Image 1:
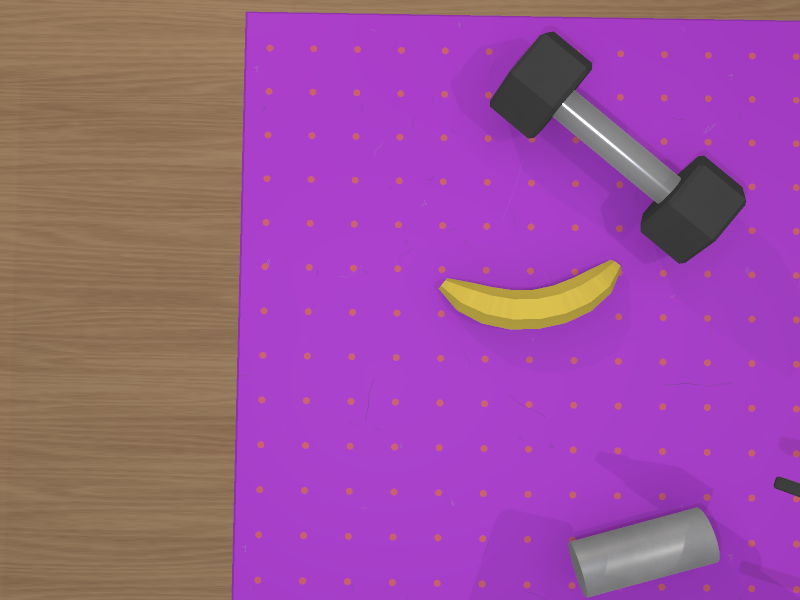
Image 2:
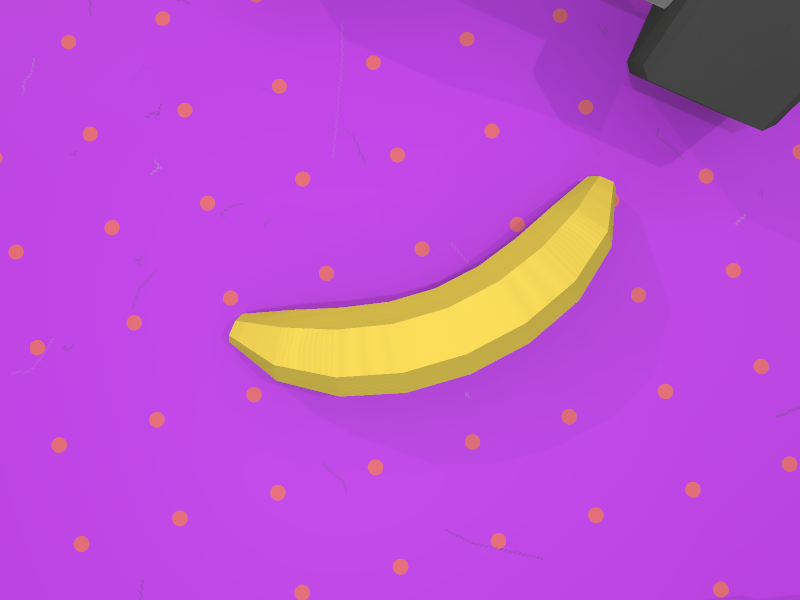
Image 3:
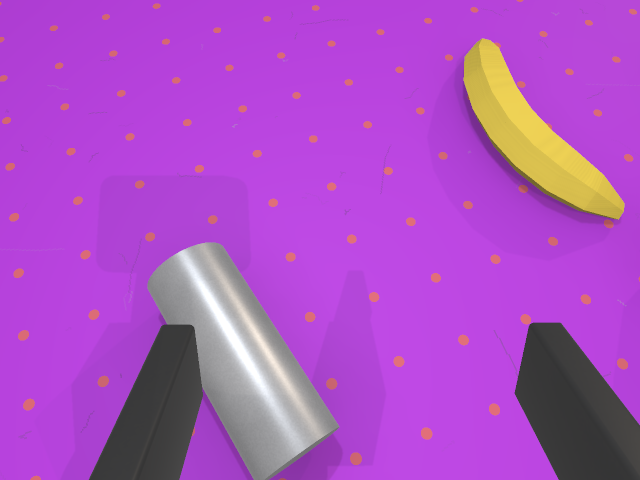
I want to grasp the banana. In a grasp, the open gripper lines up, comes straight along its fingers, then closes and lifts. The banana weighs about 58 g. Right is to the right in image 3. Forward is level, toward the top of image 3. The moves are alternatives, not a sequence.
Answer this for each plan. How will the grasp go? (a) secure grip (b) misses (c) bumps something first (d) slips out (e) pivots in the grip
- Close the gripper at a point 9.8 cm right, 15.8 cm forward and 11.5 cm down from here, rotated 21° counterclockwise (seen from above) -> a
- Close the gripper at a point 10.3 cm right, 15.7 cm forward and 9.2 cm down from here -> b
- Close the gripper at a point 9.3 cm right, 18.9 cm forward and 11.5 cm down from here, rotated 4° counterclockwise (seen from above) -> a
